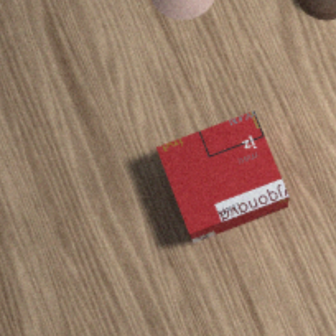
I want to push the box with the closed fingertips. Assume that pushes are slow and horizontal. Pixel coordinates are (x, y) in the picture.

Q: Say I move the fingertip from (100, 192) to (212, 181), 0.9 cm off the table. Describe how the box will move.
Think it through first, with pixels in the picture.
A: In the picture, it goes mostly right.
The center of mass is at (223, 177).
The push's line passes through the center of mass.
Pushing right, through the center of mass, slides it with almost no turn.
Answer: It slides along with almost no turn.
